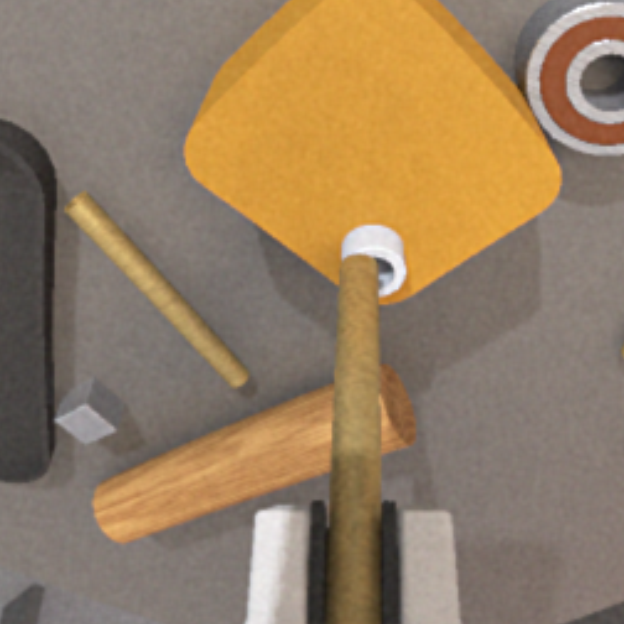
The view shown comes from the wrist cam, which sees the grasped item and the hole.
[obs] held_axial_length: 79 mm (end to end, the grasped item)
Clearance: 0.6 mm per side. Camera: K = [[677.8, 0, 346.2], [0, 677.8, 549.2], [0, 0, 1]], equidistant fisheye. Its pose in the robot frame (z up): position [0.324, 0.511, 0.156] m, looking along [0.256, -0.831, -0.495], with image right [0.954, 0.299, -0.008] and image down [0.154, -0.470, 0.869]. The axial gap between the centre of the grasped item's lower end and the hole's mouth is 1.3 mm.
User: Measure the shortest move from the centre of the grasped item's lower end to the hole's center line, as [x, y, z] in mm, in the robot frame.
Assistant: [3.4, -1.3, 0.0]
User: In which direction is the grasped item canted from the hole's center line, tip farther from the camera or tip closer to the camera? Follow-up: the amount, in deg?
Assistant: closer, 0.7°
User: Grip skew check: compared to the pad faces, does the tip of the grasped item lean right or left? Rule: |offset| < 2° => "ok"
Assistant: ok
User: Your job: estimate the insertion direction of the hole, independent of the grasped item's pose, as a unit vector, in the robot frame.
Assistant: [0.00, 0.00, -1.00]
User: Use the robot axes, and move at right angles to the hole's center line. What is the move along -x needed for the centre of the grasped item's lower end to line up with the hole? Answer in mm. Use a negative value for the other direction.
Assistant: -3.4
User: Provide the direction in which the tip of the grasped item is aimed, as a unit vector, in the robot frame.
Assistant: [0.01, 0.02, -1.00]
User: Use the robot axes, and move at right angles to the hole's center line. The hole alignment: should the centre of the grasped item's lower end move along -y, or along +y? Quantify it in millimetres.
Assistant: -y, 1.3 mm
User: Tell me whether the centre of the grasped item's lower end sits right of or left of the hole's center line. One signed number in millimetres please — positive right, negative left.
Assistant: -2.8
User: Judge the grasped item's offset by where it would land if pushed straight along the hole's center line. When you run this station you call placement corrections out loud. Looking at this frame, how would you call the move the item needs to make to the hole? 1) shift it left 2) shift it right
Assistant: 2
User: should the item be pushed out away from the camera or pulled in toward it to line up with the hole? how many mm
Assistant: pushed out away from the camera, 2.4 mm
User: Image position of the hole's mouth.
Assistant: (373, 273)
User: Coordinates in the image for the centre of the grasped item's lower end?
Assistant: (359, 268)
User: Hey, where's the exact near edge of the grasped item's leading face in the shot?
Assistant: (358, 253)
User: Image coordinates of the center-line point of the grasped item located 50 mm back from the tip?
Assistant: (355, 469)
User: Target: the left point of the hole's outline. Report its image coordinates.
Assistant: (351, 274)
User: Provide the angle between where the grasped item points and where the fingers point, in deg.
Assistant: 1.1°
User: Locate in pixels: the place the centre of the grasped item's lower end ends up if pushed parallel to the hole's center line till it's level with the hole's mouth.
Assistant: (359, 264)
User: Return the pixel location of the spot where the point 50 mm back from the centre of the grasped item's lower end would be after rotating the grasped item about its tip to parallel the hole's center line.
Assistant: (360, 467)
